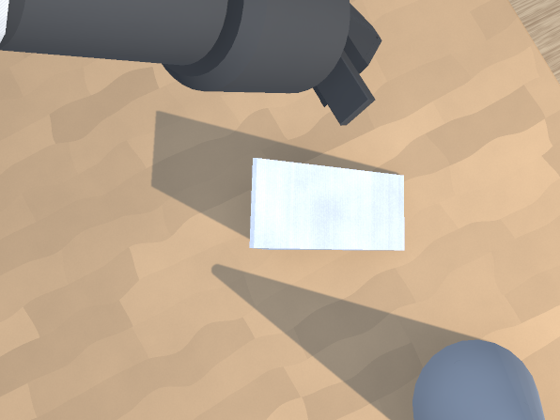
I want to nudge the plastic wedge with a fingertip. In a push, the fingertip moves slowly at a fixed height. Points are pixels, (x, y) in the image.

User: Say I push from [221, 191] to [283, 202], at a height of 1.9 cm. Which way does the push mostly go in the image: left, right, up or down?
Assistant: right

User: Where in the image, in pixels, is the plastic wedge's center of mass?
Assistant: [315, 209]

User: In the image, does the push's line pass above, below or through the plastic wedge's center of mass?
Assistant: Through it

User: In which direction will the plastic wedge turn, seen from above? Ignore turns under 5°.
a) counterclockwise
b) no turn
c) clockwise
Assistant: b
